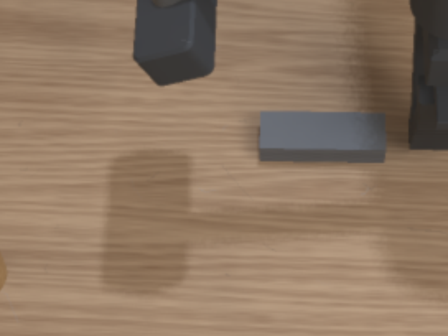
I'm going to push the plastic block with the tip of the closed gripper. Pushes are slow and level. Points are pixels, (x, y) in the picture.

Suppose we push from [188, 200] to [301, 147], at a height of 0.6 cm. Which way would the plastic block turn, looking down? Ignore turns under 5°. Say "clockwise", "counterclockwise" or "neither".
clockwise
